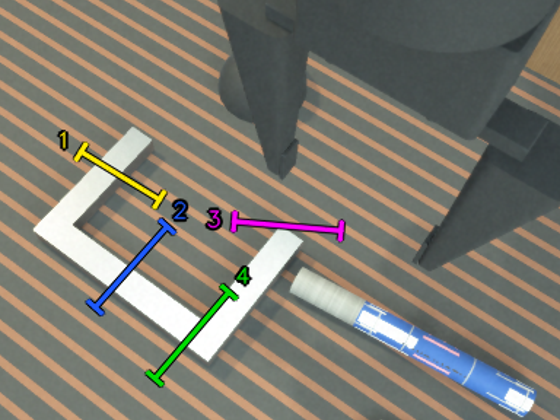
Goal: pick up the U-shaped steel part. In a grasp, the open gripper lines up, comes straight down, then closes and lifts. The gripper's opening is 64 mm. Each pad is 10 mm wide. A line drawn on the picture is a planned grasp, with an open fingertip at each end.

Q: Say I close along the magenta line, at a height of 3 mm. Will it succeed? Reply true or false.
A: false
